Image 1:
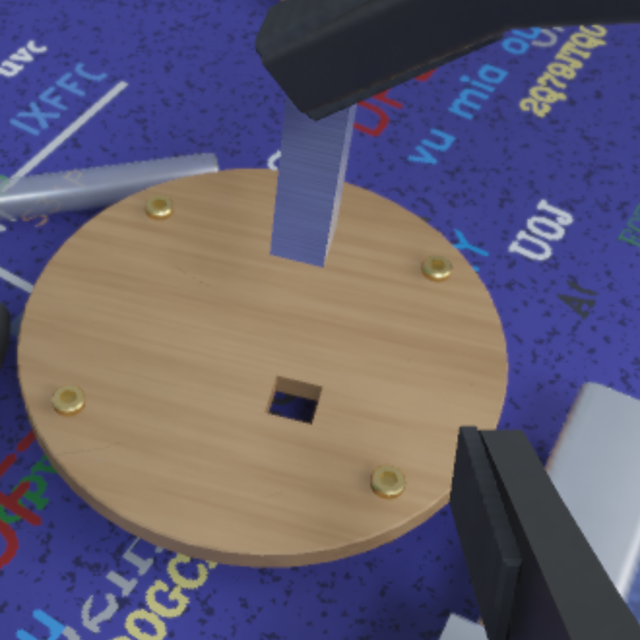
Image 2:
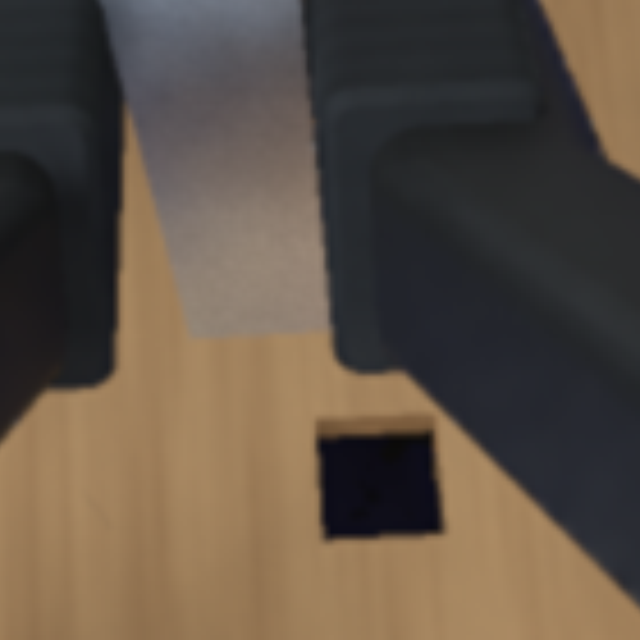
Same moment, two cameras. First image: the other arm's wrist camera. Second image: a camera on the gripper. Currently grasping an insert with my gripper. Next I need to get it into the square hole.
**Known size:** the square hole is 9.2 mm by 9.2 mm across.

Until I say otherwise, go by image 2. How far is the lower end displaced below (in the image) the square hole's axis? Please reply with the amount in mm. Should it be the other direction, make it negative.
0
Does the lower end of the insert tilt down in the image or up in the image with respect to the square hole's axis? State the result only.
Up
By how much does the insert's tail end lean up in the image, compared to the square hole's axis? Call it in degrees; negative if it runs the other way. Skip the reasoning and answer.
-2
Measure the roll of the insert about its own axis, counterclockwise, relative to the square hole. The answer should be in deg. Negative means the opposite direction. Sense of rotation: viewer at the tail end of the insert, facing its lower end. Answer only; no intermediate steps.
0
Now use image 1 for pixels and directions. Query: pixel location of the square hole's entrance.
[294, 399]
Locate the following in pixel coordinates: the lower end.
[303, 241]
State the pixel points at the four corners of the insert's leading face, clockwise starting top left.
[283, 216], [335, 228], [323, 267], [269, 254]
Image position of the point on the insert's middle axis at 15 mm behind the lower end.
[313, 169]
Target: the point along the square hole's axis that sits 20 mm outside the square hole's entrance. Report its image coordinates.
[301, 333]
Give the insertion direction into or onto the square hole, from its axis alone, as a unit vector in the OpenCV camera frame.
[-0.01, 0.64, 0.77]
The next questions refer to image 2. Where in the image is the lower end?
[256, 266]
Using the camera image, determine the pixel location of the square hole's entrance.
[379, 476]
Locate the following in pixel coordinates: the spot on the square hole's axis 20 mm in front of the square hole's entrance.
[383, 404]
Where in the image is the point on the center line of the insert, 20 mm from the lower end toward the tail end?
[238, 158]
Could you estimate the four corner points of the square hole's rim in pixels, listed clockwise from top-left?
[314, 419], [435, 413], [445, 534], [322, 541]
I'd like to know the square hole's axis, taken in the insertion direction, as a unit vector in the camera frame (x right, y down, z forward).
[0.06, 0.45, 0.89]
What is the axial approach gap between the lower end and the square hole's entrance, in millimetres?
51
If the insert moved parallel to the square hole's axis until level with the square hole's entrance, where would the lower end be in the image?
[274, 482]
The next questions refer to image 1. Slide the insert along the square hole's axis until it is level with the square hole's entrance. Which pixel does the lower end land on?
[283, 432]
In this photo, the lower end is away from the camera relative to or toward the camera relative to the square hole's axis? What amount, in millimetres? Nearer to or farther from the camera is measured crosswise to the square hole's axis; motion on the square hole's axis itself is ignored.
8 mm toward
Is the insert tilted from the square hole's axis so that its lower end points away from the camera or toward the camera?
Away
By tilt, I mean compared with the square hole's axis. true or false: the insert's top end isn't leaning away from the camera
true
